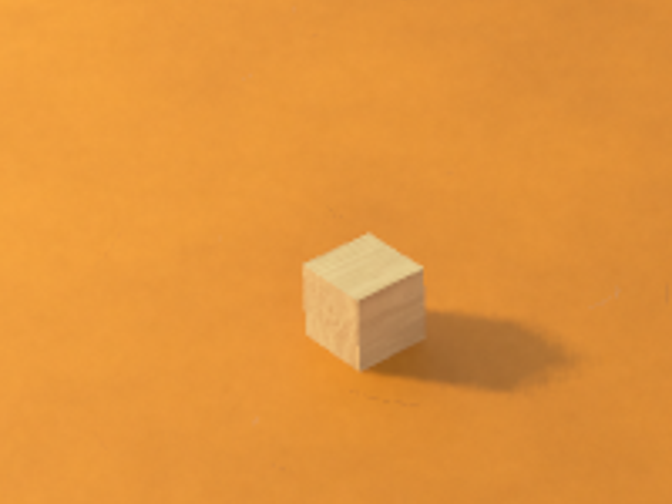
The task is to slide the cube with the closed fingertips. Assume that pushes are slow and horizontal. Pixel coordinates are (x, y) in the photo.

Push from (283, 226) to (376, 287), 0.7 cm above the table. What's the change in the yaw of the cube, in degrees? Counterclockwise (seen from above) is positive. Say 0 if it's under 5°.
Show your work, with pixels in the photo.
In the photo, it goes mostly right.
The center of mass is at (364, 301). Projected to the push's height, it's at (364, 314).
The push's line passes above the center of mass.
Pushing right, above the center of mass, turns it clockwise.
Answer: -28
